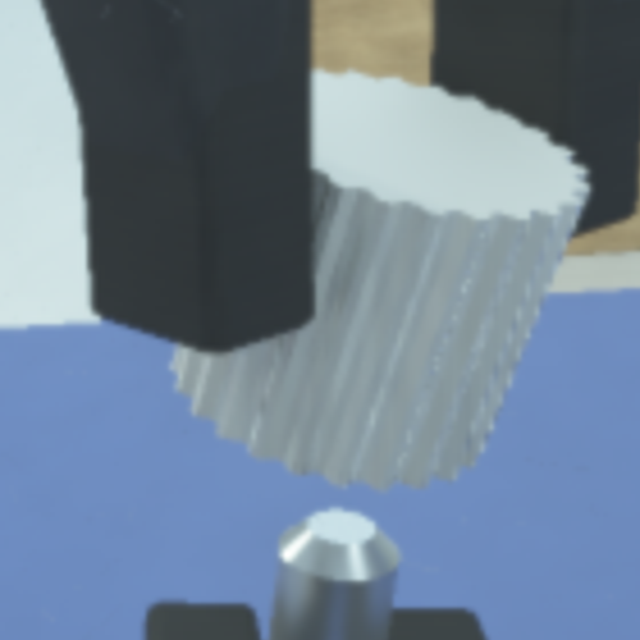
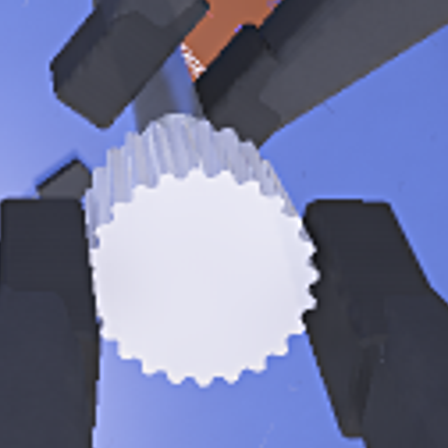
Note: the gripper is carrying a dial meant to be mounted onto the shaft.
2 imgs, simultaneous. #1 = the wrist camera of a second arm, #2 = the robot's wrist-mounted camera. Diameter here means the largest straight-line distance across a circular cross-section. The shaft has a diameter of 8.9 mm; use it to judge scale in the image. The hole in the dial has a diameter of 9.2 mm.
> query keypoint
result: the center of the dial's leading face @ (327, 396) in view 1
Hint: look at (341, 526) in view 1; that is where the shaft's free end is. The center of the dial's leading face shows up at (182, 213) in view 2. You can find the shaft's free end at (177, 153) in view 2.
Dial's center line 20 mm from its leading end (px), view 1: (410, 145)
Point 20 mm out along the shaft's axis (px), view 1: (373, 274)
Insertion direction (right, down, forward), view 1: [0.00, 0.89, 0.46]
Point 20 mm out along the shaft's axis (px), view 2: (200, 237)
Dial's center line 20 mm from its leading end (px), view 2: (199, 277)
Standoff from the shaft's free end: 9.4 mm
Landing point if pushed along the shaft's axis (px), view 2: (173, 176)
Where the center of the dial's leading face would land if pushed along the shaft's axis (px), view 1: (314, 508)

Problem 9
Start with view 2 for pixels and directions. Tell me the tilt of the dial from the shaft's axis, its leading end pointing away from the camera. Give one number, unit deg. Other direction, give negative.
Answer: 11

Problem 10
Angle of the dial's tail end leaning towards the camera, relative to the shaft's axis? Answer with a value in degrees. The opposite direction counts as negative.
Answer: 11

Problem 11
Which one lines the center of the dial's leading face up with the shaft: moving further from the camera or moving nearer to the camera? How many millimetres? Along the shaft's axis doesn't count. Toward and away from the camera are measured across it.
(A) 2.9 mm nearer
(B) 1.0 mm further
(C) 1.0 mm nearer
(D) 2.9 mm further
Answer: A

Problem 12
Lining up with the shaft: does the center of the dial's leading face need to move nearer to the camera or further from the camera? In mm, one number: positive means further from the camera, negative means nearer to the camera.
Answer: -2.9

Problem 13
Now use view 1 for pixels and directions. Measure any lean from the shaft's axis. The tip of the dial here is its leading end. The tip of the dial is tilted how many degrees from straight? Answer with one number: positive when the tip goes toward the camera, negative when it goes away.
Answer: -5°
